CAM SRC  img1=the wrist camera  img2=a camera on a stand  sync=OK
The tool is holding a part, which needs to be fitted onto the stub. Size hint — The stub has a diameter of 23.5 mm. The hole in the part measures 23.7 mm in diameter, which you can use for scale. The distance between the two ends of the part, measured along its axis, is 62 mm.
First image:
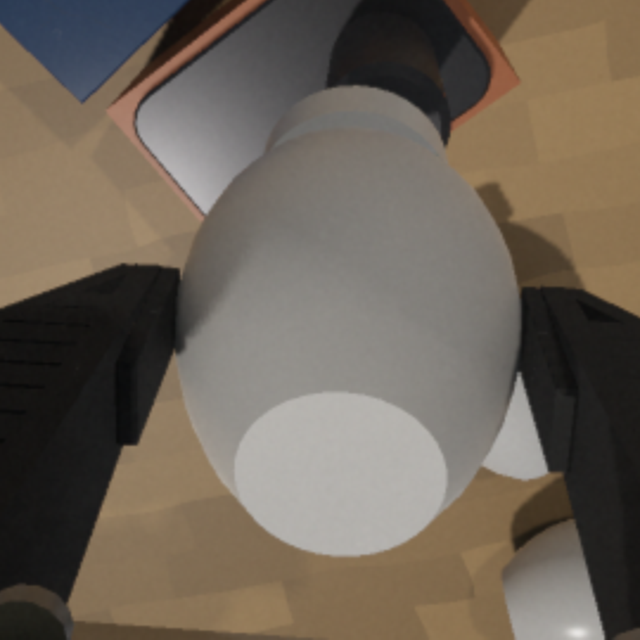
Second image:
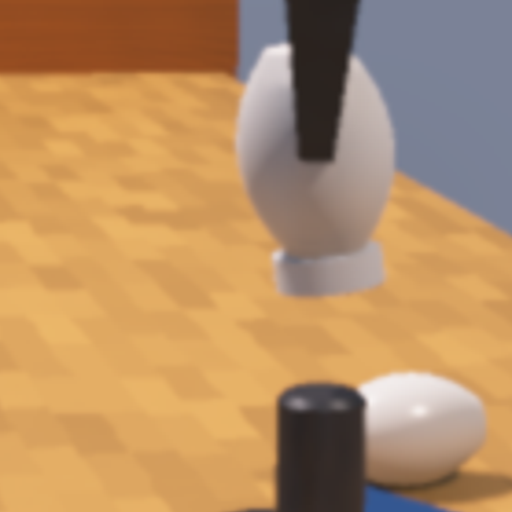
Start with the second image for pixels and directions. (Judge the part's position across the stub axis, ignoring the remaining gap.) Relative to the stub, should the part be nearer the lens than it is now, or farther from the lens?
Nearer
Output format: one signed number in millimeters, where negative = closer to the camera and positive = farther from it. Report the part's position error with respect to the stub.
5.1
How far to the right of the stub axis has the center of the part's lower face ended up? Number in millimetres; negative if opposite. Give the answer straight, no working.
1.9
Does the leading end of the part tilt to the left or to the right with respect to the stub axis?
Right
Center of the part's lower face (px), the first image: (354, 170)
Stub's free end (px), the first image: (385, 128)
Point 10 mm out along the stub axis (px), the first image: (386, 146)
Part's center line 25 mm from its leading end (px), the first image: (350, 261)
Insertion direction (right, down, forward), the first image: [0.06, -0.27, 0.96]
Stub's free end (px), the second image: (321, 391)
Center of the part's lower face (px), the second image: (330, 285)
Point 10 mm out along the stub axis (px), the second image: (322, 354)
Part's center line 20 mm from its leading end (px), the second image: (322, 209)
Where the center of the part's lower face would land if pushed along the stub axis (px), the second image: (329, 386)
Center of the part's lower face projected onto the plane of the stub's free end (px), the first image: (356, 117)
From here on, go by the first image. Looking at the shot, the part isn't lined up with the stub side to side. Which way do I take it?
Right
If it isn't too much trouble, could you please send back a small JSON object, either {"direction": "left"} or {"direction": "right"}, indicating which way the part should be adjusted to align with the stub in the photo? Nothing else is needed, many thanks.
{"direction": "right"}
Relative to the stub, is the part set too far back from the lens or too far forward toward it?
Too far forward toward the lens, 2.1 mm.
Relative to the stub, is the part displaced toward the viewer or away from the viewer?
Toward the viewer
